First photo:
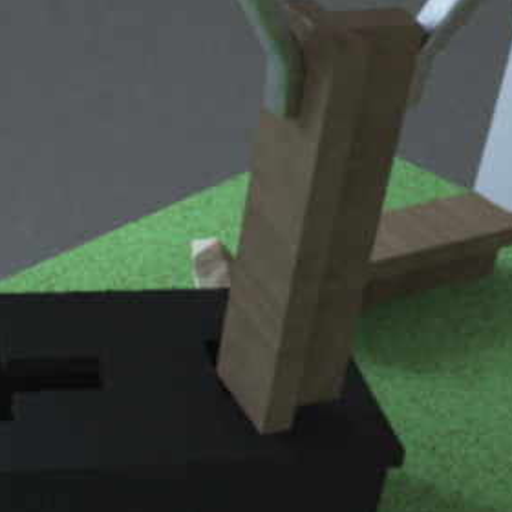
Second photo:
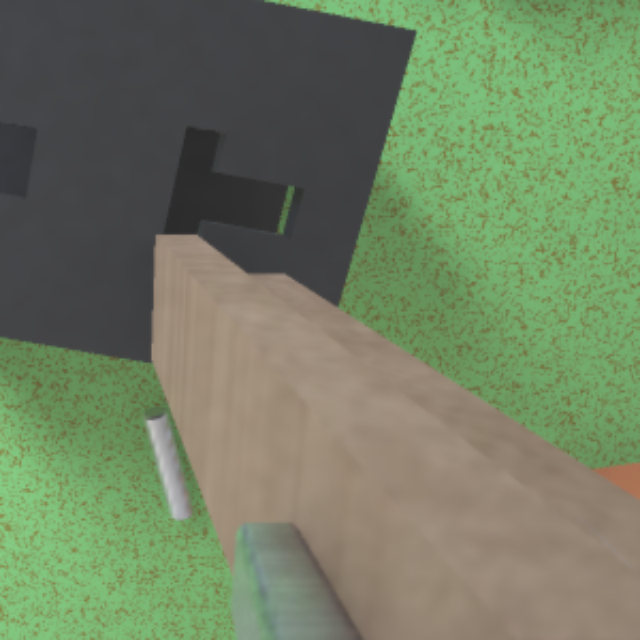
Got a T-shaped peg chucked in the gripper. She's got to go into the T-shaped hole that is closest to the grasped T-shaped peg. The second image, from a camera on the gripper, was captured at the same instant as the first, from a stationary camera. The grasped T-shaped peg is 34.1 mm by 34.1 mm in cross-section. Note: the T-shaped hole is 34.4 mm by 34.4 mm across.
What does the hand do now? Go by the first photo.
Turn the T-shaped peg 10° clockwise, as seen from its tail end. Shift the T-shaped peg 9.4 mm left and 23.4 mm away from the camera. Then guide it straight in.

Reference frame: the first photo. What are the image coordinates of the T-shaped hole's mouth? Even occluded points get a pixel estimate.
x=261, y=366

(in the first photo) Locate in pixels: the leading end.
x=284, y=395

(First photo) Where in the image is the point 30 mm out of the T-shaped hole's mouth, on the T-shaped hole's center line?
x=275, y=294

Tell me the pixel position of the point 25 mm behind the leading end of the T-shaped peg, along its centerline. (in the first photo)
x=296, y=333

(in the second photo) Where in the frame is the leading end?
x=217, y=297

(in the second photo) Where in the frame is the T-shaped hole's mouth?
x=235, y=202

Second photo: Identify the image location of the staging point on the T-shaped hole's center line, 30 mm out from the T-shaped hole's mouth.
x=272, y=215

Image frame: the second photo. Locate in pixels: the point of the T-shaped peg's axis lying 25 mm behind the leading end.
x=243, y=325

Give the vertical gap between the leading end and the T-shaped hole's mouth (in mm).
6.6

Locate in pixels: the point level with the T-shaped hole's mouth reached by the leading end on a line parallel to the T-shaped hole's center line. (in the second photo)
x=211, y=291

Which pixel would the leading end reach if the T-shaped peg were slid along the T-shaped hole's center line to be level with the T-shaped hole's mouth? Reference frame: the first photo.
x=280, y=411

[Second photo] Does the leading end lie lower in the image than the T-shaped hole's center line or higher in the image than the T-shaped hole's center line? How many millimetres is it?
24.6 mm lower

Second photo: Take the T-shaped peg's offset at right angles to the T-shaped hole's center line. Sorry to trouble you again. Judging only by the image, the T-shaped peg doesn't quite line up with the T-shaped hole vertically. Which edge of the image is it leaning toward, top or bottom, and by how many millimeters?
Bottom, 24.6 mm
